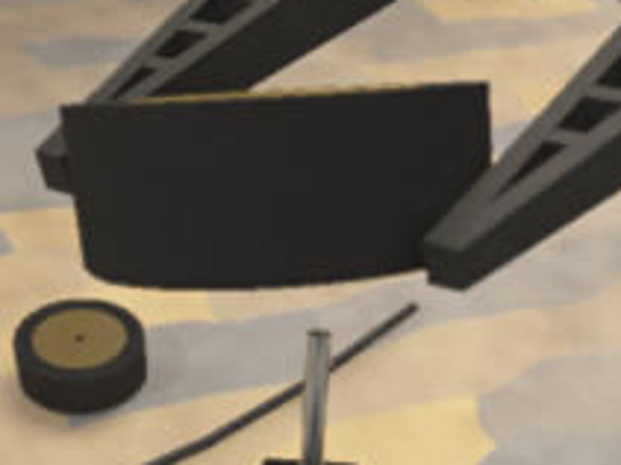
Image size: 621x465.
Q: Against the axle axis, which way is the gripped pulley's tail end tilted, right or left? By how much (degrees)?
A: Left, 9°

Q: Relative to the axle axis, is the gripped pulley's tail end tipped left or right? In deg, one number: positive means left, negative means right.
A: 9

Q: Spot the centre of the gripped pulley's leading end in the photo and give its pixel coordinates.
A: (295, 253)

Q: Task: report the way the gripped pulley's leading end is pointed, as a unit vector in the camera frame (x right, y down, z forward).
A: [0.05, 0.95, 0.30]

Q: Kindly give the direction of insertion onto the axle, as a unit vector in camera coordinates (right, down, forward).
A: [-0.10, 0.95, 0.30]

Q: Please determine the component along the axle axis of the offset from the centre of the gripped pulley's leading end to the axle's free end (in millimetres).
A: 9.5 mm

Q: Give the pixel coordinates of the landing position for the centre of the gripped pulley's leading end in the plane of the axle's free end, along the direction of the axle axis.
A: (290, 332)

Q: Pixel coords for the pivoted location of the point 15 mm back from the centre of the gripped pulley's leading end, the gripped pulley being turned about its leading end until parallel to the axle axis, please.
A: (302, 123)

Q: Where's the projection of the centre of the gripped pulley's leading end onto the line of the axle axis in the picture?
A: (325, 253)

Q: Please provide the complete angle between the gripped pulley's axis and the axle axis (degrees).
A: 9°
